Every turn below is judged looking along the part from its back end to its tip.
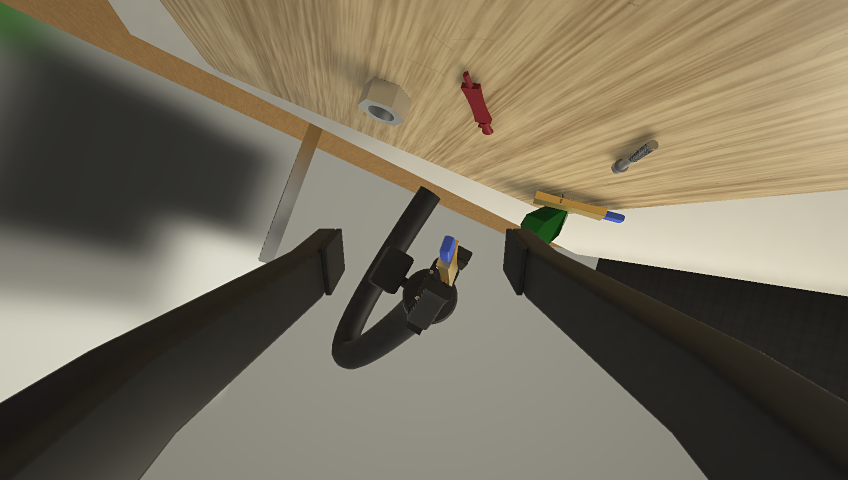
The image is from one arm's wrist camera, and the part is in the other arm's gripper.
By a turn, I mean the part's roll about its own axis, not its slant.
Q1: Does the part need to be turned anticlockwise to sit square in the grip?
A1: yes
